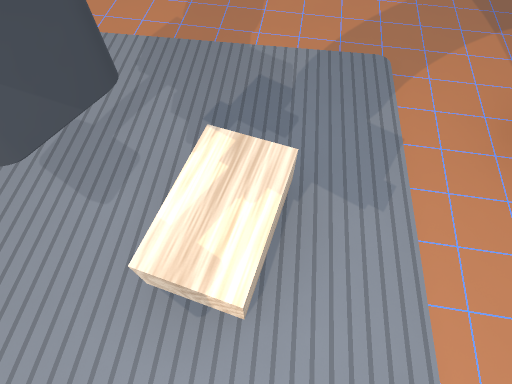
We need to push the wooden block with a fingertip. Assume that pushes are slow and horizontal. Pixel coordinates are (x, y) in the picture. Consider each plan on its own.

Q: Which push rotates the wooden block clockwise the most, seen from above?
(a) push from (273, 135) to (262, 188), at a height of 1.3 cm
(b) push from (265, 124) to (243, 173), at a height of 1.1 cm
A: (a)

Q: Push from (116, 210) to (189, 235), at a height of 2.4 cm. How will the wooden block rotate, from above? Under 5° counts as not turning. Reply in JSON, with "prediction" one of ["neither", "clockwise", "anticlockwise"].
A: {"prediction": "anticlockwise"}

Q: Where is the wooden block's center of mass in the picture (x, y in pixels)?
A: (224, 214)

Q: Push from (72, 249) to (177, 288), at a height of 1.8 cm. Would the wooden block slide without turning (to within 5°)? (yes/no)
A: no

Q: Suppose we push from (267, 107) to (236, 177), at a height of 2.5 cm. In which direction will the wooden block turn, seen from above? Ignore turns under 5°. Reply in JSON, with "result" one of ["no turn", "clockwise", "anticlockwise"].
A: {"result": "no turn"}

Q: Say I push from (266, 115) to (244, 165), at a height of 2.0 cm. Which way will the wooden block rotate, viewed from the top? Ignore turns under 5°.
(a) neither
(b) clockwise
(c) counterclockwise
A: a

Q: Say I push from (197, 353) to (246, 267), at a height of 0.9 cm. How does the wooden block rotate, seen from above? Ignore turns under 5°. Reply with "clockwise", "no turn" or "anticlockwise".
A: anticlockwise

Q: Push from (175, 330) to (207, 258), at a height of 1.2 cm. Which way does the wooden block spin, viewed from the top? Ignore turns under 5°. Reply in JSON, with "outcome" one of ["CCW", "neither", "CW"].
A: {"outcome": "neither"}
